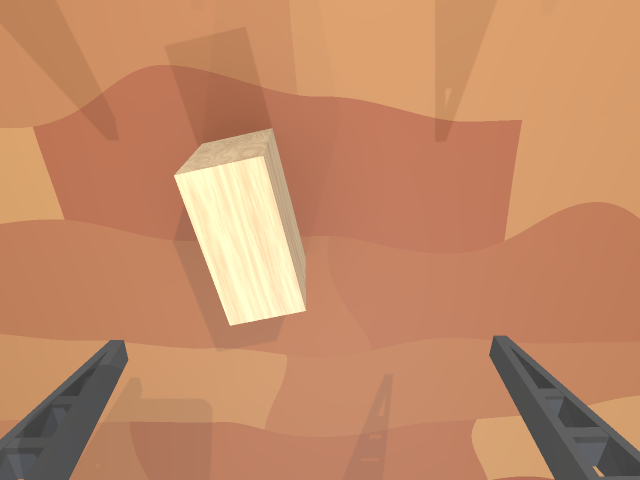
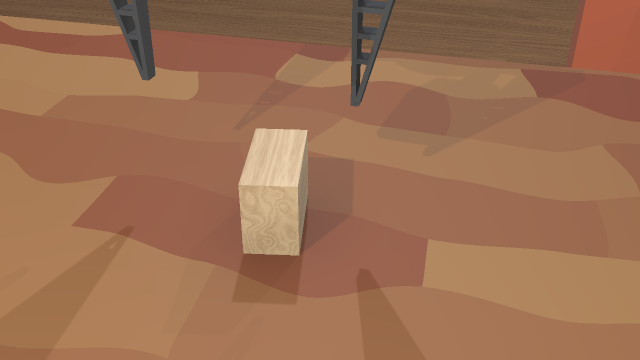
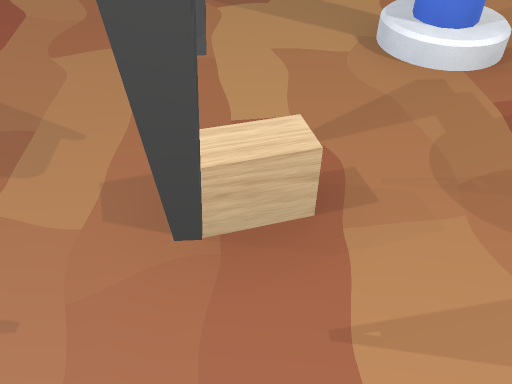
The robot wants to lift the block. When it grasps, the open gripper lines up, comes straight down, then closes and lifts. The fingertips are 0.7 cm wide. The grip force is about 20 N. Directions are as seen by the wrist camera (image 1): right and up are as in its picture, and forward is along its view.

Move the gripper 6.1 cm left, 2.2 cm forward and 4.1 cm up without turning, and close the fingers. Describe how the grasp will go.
A finger hits the block on the way in.

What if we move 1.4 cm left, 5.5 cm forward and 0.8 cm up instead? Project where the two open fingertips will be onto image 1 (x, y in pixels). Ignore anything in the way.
(151, 294) and (403, 292)

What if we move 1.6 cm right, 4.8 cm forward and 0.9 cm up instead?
(223, 293) and (483, 291)
